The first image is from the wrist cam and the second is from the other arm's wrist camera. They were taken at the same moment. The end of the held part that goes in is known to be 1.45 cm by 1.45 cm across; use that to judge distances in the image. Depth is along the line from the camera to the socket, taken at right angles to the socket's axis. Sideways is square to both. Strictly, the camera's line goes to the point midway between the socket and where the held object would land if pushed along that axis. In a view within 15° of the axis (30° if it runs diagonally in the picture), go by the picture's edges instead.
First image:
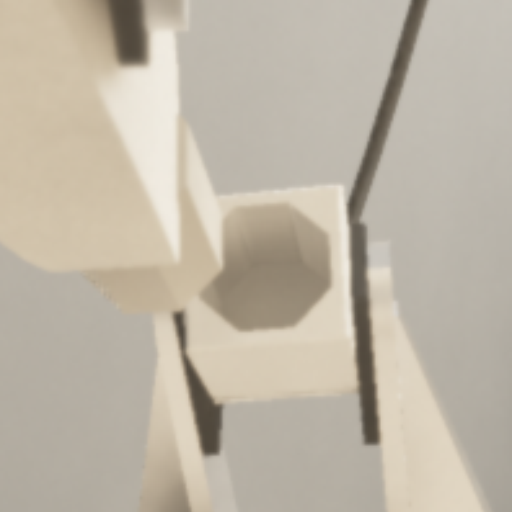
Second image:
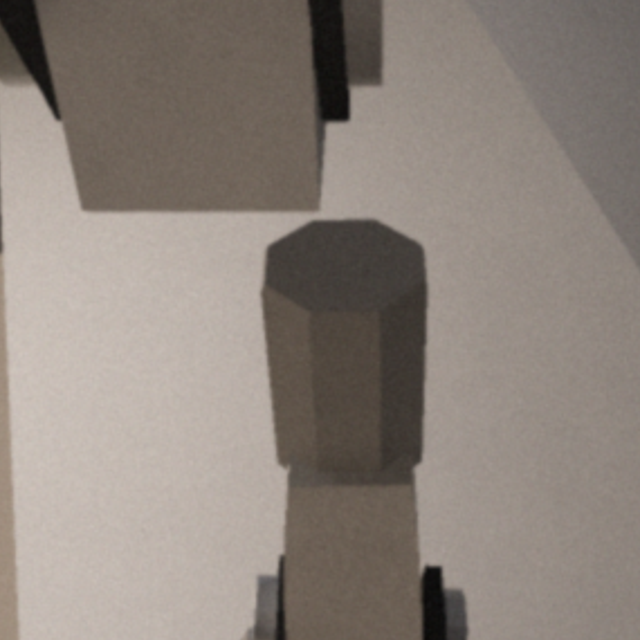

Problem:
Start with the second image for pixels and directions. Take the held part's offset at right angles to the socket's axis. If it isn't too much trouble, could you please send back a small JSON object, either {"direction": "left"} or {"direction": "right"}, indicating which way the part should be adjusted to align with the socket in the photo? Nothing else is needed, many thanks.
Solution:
{"direction": "left"}
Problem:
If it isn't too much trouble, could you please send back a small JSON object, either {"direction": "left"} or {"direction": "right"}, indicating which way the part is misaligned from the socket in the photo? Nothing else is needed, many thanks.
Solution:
{"direction": "right"}
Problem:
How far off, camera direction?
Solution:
2 mm too close to the camera.
